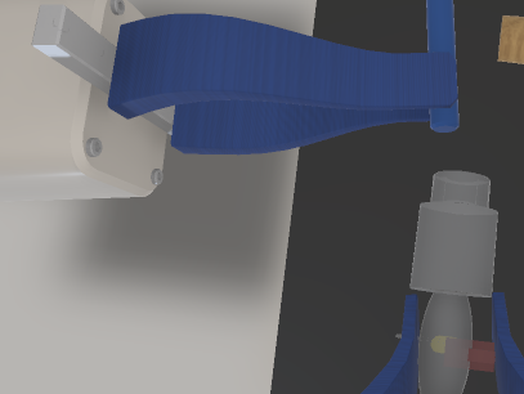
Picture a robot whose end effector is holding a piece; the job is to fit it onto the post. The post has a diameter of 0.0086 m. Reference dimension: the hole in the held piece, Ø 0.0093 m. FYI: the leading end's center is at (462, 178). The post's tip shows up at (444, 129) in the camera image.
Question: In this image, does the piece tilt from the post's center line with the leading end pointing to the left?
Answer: no
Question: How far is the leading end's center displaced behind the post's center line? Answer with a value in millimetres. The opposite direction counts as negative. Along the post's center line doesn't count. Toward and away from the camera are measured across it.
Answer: 0
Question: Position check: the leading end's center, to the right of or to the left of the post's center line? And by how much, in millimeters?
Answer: right, 4 mm
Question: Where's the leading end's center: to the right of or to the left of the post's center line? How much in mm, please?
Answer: right, 4 mm
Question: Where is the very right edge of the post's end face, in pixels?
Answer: (456, 128)
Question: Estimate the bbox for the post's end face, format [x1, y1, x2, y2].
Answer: [433, 125, 455, 132]
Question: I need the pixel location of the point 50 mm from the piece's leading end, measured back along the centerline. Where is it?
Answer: (443, 367)
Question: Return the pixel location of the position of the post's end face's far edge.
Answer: (445, 132)
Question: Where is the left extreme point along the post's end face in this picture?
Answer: (433, 129)
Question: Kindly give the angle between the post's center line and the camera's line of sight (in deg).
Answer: 72°
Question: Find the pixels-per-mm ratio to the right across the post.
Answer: 3.4
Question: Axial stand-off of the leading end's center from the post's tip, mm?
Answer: 15 mm
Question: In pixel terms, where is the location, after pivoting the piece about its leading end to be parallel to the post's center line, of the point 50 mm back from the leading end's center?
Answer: (471, 368)
